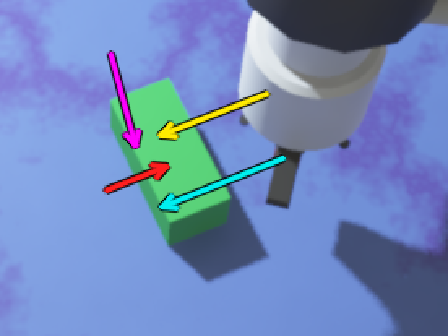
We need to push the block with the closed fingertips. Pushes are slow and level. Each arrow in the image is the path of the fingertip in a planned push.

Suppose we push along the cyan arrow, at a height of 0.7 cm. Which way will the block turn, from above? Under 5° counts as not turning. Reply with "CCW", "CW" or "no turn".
CW

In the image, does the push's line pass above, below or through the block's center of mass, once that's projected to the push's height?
Below it

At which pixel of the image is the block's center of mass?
(168, 161)

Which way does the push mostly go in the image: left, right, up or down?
left

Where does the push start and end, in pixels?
From (283, 158) to (162, 207)
